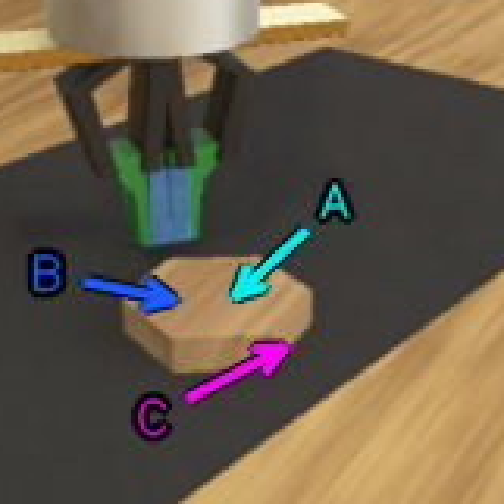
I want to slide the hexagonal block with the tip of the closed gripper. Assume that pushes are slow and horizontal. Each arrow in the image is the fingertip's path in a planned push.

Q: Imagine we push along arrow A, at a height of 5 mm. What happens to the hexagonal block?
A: It slides along with almost no turn.
